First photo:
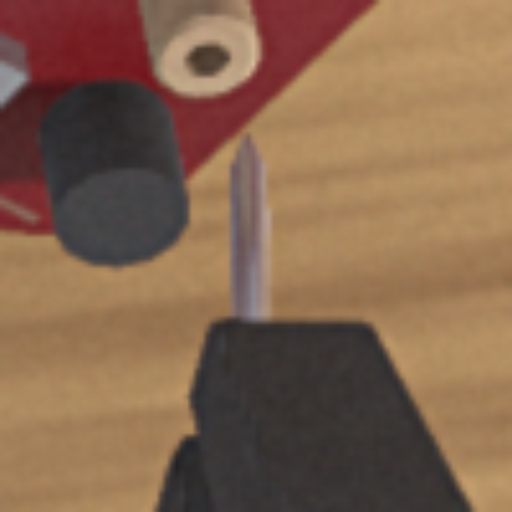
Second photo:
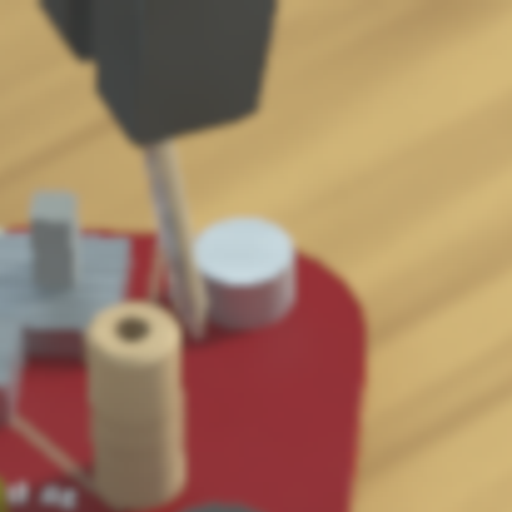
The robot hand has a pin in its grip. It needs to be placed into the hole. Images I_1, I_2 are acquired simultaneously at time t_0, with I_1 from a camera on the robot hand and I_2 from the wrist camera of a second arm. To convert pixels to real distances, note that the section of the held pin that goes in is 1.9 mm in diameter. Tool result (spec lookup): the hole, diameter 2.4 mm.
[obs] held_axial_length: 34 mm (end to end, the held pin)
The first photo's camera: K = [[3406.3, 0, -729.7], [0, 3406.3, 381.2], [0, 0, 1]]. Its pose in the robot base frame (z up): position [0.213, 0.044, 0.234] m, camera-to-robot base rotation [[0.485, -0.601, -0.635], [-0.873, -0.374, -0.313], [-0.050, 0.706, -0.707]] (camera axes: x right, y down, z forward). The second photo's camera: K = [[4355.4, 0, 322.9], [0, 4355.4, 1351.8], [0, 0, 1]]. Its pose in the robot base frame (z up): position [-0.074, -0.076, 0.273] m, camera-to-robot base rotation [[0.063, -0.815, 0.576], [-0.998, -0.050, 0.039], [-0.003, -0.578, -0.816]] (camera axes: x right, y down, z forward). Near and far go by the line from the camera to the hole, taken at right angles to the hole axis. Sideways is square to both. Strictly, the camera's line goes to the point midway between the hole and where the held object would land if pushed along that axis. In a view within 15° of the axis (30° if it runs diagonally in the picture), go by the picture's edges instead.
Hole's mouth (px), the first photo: (206, 60)
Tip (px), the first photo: (247, 135)
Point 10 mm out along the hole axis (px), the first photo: (234, 183)
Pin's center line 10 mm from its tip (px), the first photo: (249, 258)
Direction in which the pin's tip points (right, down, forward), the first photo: [0.19, -0.70, 0.69]
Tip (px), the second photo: (197, 336)
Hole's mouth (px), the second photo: (132, 329)
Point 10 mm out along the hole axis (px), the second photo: (125, 201)
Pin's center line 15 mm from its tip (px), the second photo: (158, 152)
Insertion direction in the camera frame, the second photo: [0.00, 0.58, 0.82]
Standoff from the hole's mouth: 2 mm
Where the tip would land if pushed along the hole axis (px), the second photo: (198, 355)
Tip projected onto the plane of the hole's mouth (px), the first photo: (243, 117)
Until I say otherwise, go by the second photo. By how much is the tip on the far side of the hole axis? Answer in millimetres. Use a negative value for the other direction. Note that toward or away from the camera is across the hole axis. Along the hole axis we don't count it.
-3
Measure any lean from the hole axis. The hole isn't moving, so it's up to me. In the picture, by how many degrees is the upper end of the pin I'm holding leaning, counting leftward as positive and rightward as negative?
7°
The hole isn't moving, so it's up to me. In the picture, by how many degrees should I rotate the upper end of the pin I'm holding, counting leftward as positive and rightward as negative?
-7°
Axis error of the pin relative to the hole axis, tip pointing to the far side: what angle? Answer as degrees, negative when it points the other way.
3
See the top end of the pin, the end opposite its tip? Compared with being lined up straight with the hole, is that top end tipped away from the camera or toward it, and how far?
Toward the camera, 3 degrees.
